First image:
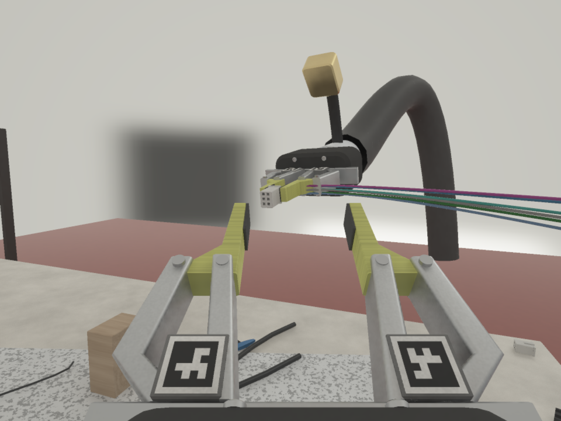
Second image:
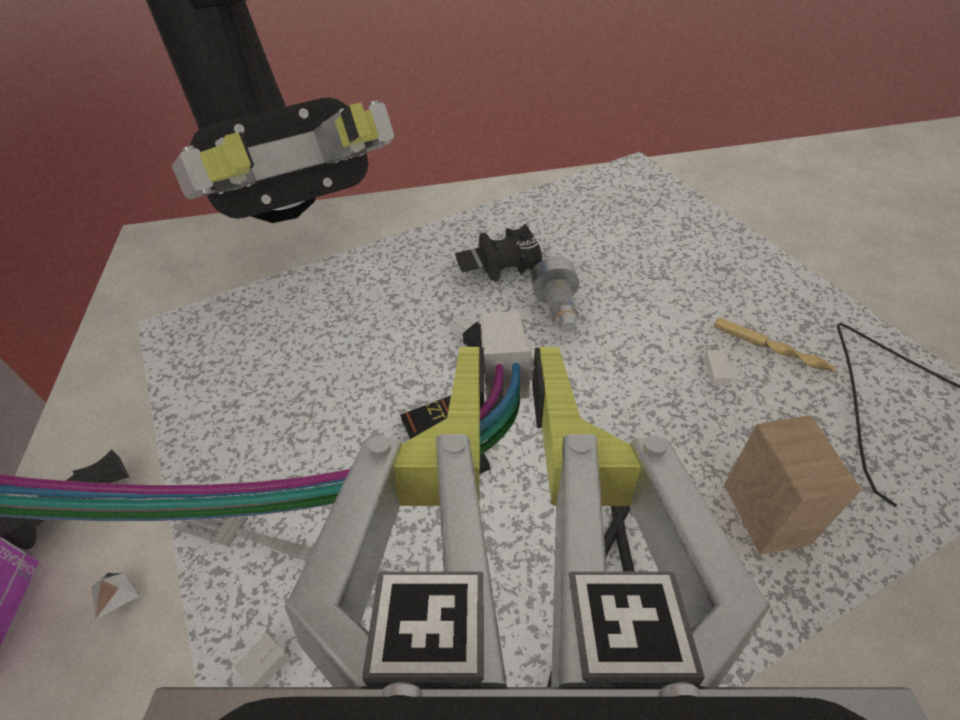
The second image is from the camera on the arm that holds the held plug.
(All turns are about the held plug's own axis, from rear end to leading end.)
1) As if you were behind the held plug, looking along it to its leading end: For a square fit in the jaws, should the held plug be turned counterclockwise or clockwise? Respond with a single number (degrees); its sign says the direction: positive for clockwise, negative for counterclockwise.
2

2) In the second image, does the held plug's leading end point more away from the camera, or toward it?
Away

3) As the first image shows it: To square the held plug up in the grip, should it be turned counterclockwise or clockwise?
Counterclockwise
